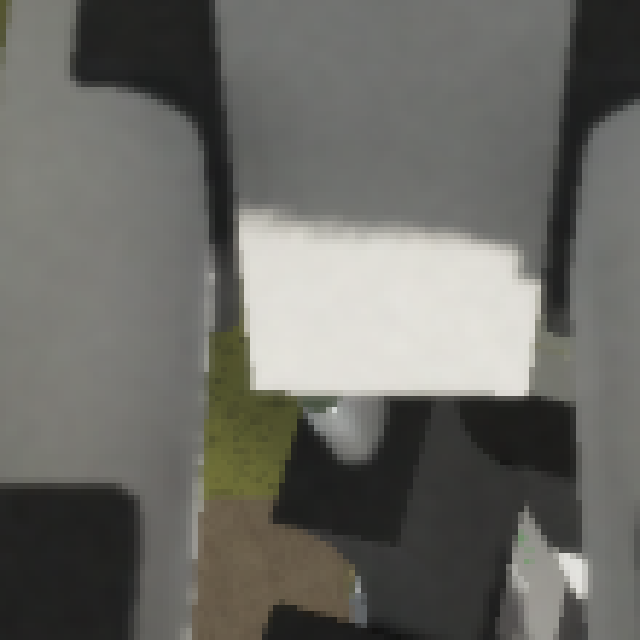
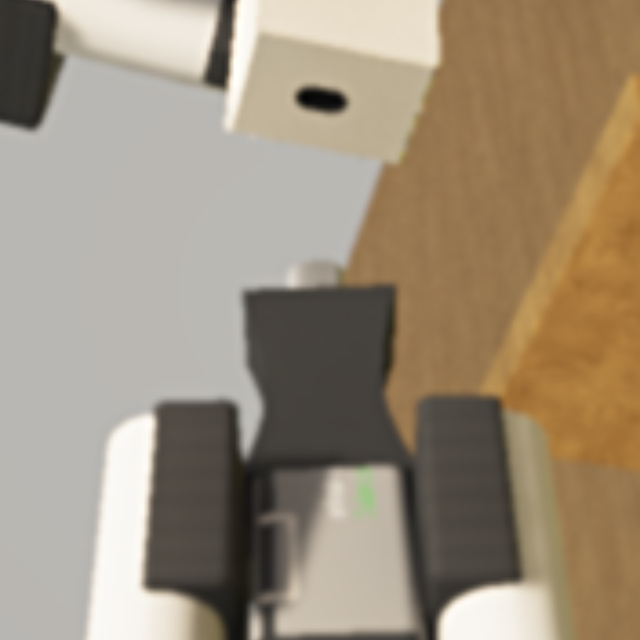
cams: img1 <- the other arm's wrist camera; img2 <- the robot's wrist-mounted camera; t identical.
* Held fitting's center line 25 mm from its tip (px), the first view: (410, 500)
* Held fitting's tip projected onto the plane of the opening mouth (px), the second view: (321, 128)
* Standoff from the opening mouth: 23.5 mm
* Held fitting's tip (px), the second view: (316, 273)
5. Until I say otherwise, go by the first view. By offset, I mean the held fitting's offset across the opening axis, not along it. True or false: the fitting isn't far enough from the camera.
False
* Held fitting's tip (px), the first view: (325, 374)
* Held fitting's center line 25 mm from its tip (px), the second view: (324, 417)
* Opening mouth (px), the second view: (321, 100)
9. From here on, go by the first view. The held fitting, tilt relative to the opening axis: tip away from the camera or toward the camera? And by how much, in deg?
0.8° away
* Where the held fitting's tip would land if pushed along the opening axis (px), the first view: (318, 225)
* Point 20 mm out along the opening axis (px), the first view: (386, 369)
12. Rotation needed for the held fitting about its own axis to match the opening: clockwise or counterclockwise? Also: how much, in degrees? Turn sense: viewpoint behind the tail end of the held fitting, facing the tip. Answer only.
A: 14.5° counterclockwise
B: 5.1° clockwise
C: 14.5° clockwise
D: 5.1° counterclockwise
C
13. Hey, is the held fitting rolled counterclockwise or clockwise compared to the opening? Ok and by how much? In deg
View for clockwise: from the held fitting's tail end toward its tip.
14.5° counterclockwise
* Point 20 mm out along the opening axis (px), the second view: (317, 221)
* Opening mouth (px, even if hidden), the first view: (387, 241)
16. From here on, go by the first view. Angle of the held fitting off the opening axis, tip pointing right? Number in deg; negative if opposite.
-14.3
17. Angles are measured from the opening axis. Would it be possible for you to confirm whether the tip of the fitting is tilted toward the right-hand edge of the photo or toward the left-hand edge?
It is tilted toward the left-hand edge.
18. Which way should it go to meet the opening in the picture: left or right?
Right
